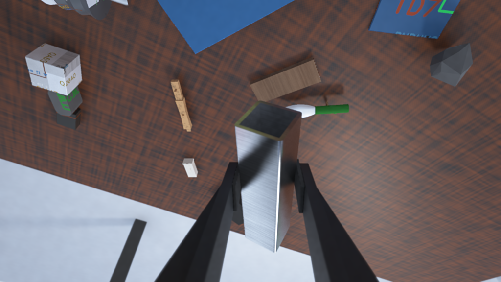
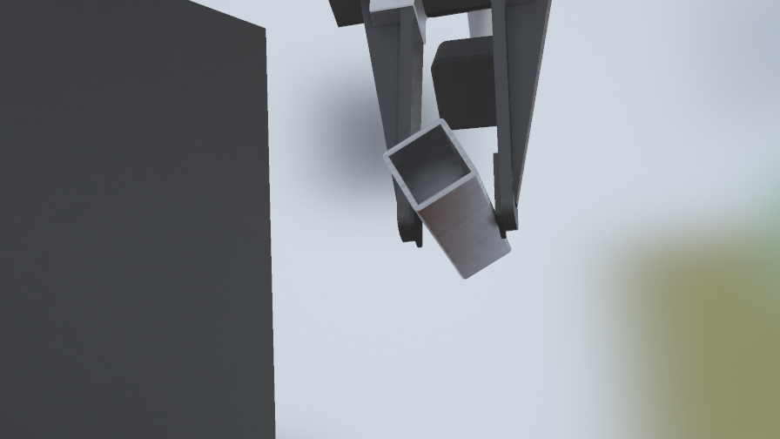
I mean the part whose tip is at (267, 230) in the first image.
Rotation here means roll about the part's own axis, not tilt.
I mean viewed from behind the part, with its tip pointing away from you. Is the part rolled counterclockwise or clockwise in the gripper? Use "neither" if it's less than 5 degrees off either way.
clockwise
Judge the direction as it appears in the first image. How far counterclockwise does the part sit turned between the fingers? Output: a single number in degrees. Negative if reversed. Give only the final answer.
-27
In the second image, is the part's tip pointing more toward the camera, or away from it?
toward
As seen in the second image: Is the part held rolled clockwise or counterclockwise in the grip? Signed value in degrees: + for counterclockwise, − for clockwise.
+27
